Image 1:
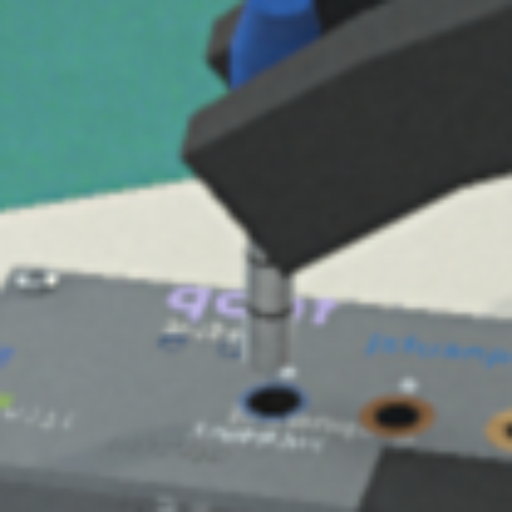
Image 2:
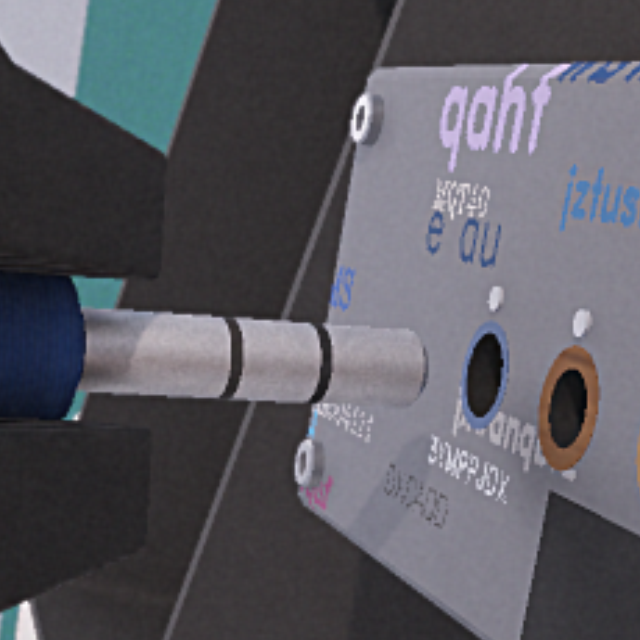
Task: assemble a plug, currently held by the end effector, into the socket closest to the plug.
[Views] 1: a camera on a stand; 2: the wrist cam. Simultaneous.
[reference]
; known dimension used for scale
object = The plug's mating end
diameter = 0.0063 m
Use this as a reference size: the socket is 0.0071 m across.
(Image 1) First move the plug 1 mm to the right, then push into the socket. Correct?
Not yet. Tilt the plug's back end 4° to the left and 4° further from the camera, pivoting on its tip. Then make that move, and guide it straight in.
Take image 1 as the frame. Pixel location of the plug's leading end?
[267, 363]
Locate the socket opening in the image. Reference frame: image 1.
[273, 402]
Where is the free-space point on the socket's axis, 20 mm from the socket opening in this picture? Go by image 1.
[266, 263]
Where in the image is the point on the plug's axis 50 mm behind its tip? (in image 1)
[279, 17]
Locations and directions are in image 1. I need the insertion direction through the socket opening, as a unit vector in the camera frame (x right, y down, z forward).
[0.06, 0.86, 0.51]
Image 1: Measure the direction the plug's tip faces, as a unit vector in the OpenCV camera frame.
[-0.01, 0.82, 0.58]
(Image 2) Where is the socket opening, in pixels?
[484, 375]
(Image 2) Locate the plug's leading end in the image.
[416, 369]
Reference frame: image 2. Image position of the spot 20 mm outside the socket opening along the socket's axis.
[255, 345]
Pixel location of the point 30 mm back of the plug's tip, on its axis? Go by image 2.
[62, 348]
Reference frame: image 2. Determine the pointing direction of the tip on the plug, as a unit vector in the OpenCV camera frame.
[0.92, 0.02, 0.38]
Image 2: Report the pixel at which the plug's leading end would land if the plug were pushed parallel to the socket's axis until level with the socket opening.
[481, 378]
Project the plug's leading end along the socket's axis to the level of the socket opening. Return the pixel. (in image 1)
[269, 403]
